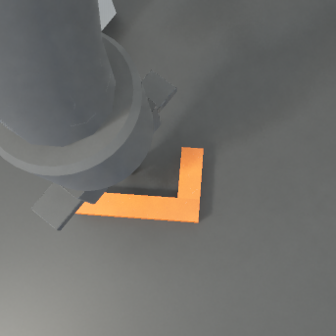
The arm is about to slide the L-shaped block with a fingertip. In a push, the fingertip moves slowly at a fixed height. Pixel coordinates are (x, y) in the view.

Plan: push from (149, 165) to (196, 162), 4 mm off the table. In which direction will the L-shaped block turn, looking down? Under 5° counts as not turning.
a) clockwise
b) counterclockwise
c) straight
a

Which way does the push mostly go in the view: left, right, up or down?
right
